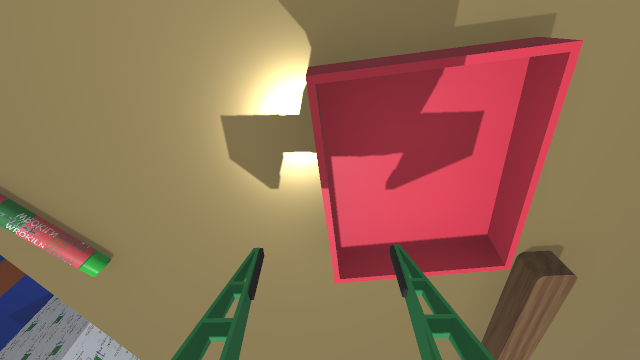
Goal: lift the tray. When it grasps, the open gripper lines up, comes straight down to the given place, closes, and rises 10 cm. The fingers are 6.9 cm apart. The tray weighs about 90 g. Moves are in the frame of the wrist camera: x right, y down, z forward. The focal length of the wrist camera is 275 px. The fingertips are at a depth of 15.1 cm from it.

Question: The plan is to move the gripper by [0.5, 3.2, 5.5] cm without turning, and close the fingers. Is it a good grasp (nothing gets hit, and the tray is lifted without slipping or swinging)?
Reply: No.

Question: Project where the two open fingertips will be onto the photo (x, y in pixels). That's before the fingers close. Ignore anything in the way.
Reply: [284, 274] and [377, 272]

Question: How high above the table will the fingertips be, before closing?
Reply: 1.6 cm

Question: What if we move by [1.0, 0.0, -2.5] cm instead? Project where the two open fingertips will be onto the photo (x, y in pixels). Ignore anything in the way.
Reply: [273, 265] and [424, 261]

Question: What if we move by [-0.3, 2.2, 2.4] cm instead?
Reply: [267, 275] and [376, 273]
